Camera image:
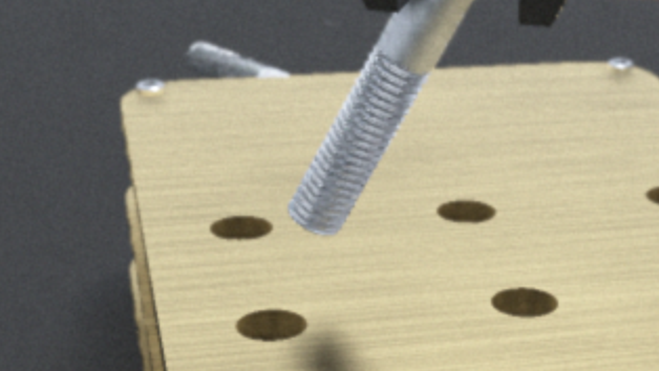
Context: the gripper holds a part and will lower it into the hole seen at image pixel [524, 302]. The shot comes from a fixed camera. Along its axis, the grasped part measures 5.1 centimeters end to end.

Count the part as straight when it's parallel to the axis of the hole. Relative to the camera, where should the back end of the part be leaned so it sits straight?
Away from the camera
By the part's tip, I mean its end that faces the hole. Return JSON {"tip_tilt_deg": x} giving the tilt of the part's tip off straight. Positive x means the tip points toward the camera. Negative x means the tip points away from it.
{"tip_tilt_deg": -7.3}
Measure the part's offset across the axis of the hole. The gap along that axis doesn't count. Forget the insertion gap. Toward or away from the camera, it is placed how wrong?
Too far away from the camera
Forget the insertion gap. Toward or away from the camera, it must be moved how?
Toward the camera
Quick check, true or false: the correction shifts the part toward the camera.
True
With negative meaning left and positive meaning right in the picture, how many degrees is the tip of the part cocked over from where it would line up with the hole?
-26.3°
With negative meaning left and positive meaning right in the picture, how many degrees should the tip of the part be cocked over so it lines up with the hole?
26.3°
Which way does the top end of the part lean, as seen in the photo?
Right
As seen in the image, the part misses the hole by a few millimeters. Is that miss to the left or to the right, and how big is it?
To the left, 28.5 mm
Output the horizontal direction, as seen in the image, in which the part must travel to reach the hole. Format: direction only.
right
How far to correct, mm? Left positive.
-28.5 mm
